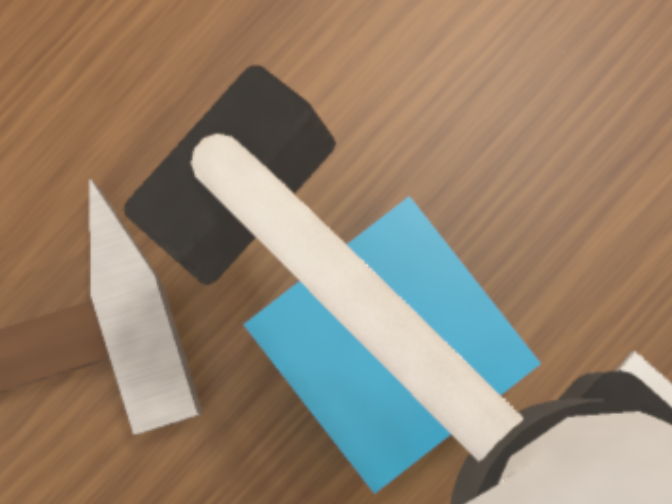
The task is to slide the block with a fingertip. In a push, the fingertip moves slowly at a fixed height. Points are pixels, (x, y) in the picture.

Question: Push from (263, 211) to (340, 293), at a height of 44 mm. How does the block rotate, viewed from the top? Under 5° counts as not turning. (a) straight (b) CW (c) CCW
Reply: a
